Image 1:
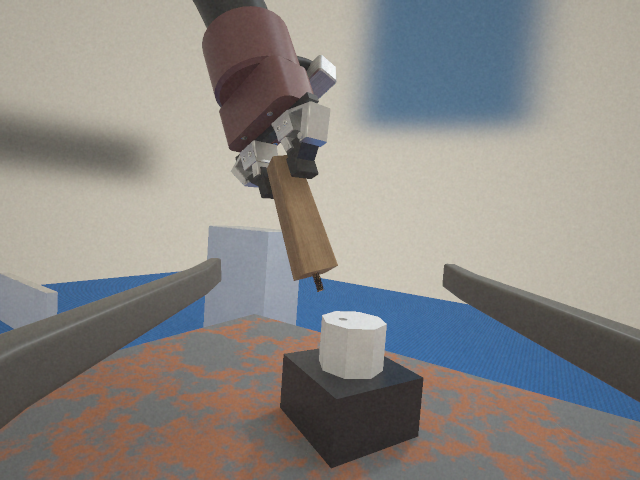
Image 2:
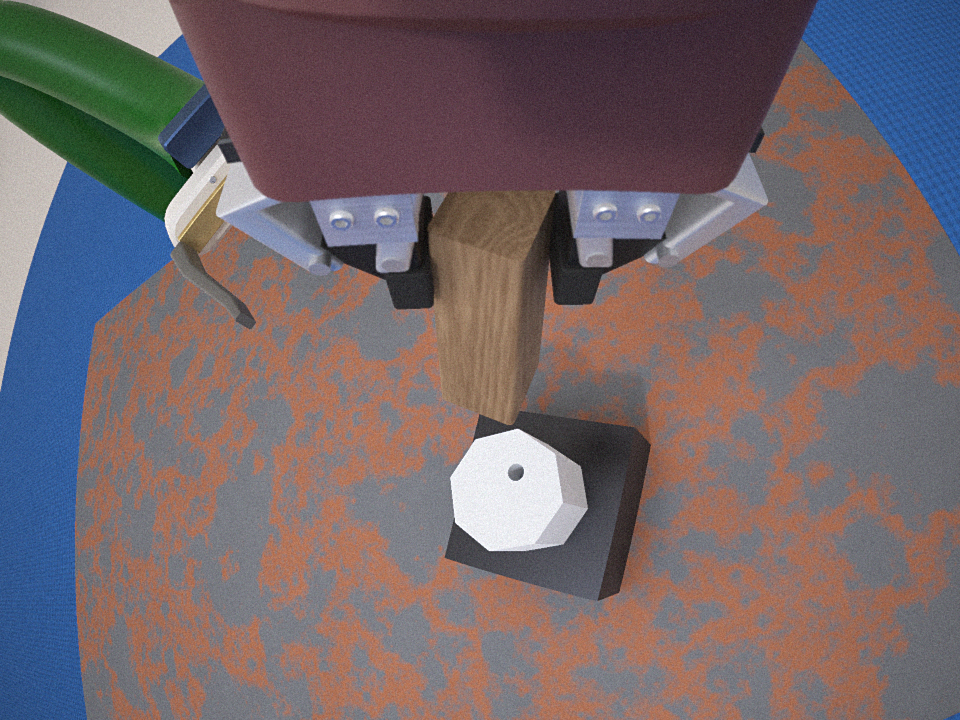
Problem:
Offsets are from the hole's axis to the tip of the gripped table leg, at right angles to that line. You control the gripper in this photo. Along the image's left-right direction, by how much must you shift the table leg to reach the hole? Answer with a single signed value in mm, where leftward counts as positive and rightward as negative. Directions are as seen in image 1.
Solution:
-18.4 mm
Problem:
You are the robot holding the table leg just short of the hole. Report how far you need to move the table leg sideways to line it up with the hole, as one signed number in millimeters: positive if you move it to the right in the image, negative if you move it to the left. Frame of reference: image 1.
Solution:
+18.4 mm
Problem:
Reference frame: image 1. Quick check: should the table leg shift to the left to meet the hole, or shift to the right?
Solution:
It should shift to the right.
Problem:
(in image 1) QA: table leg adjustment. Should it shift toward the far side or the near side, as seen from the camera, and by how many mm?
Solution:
Far side, 20.0 mm
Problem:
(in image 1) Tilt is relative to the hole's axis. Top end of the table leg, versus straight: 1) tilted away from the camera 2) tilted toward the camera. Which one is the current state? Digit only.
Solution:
1
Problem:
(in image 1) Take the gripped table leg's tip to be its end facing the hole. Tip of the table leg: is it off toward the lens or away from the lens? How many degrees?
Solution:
Toward the lens, 14.4°
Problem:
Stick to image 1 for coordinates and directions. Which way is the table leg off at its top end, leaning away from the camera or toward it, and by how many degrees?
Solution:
Away from the camera, 14.4°
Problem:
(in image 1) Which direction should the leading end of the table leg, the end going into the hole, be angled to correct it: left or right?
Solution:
left
